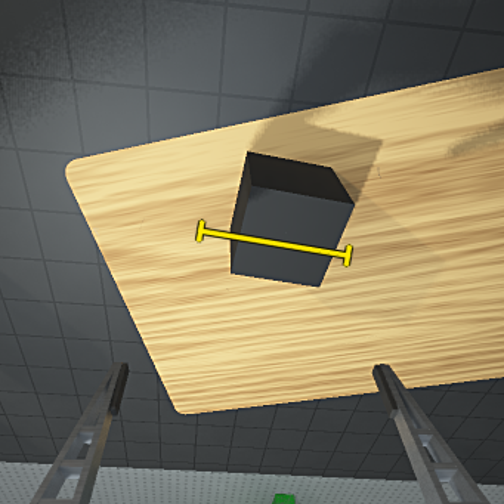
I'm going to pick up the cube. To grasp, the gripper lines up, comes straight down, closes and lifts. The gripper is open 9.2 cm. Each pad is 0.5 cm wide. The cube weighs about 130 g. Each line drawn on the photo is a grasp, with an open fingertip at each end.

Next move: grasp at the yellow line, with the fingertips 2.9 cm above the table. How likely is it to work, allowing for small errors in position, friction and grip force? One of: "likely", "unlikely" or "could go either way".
likely
